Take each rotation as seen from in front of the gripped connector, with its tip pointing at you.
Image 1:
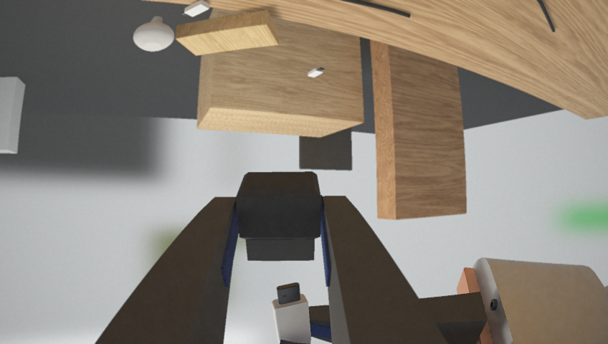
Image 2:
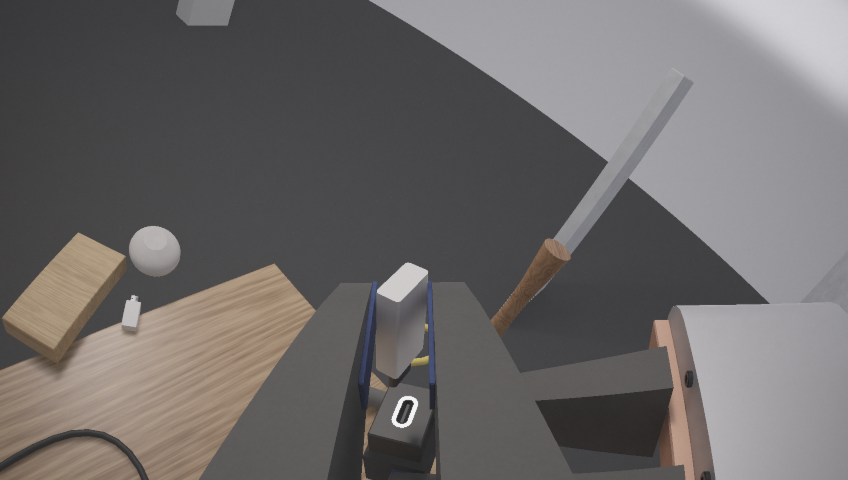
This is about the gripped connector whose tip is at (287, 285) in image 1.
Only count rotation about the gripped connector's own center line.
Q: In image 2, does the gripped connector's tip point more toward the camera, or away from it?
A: Away
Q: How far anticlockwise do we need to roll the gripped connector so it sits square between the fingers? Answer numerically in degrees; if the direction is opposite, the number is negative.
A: -31
